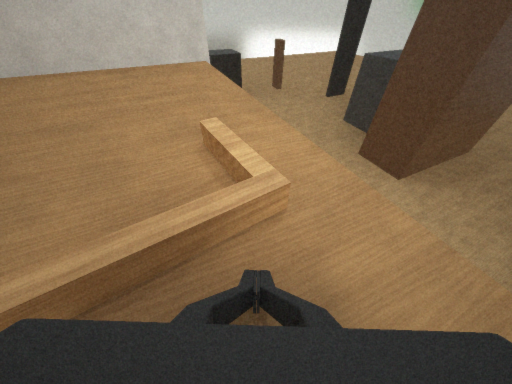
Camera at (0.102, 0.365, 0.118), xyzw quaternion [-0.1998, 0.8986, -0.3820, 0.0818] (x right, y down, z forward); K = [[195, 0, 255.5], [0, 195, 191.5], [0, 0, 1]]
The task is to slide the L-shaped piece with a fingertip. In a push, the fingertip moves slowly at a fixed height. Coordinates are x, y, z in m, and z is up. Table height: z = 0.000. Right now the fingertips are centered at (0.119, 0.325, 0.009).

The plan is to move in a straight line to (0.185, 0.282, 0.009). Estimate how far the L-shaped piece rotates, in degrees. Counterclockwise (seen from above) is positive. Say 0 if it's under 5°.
0
